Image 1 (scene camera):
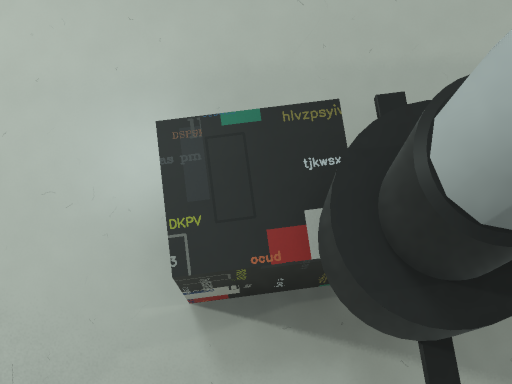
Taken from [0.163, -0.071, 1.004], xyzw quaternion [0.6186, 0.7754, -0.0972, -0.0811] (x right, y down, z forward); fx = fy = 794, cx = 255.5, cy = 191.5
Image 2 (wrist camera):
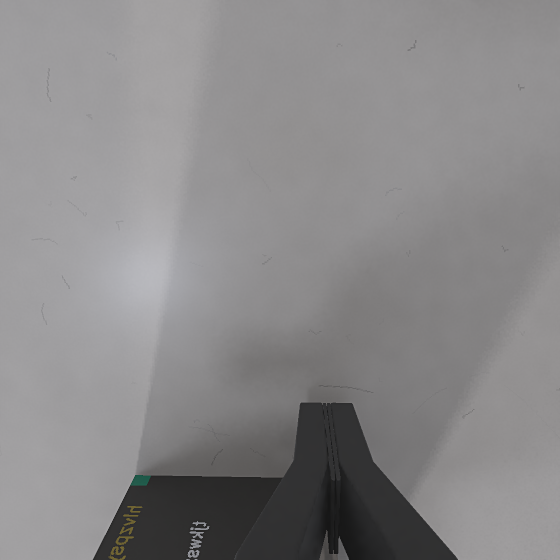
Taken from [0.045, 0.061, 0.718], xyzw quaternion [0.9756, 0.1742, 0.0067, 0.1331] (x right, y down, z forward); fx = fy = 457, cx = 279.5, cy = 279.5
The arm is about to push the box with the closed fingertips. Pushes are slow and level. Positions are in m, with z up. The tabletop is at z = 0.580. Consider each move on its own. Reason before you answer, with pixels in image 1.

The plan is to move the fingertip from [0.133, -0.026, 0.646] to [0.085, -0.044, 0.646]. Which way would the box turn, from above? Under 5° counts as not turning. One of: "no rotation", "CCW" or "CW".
Center of mass: [257, 210]
Path: [365, 352] to [347, 240]
Looking along the push, its line passes 0.038 m right of the center of mass.
Pushing on the right turns it counterclockwise.
Answer: CCW

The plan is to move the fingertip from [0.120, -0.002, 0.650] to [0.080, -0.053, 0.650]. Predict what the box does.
Center of mass: [257, 210]
Path: [425, 334] to [330, 224]
Looking along the push, its line passes 0.018 m right of the center of mass.
Pushing on the right turns it counterclockwise.
Answer: It slides, and turns counterclockwise by about 20° (seen from above).
